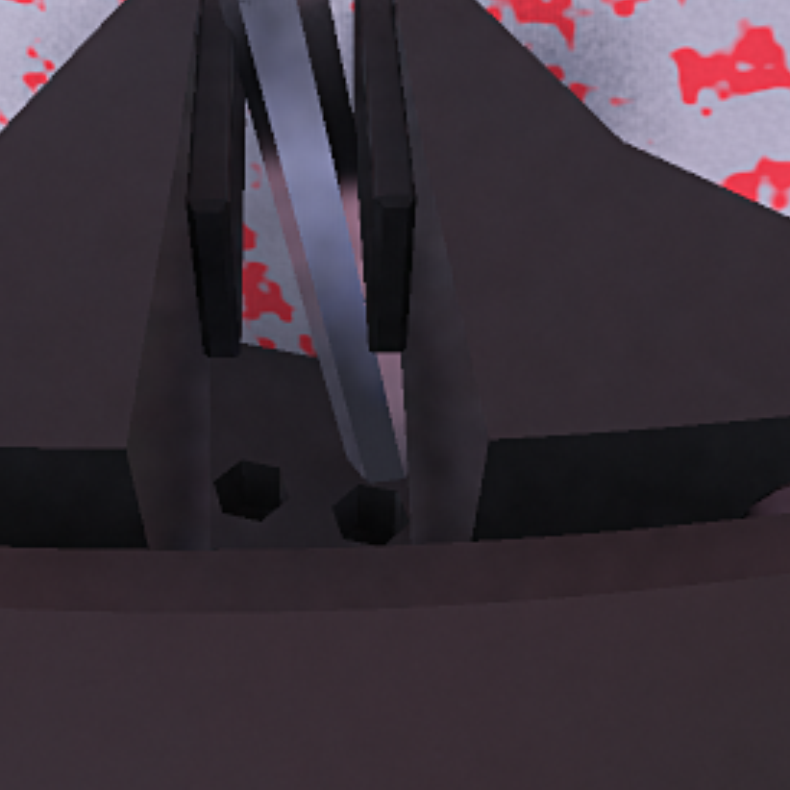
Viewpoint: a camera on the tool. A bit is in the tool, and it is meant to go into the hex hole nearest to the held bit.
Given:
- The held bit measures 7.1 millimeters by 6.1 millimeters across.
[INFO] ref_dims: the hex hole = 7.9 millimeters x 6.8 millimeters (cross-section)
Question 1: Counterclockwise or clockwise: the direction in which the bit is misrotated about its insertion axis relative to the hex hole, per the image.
counterclockwise

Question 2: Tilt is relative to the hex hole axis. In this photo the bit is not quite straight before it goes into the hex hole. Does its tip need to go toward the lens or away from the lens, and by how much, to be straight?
Toward the lens, 4°

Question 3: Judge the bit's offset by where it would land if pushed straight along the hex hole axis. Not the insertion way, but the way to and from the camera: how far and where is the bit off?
2.4 mm too far from the camera

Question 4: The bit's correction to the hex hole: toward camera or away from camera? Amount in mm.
Toward camera, 2.4 mm.

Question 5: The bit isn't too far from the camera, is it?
Yes, it is.

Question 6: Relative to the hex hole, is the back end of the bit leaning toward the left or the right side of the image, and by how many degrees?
Toward the left side, 10 degrees

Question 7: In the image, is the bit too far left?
No
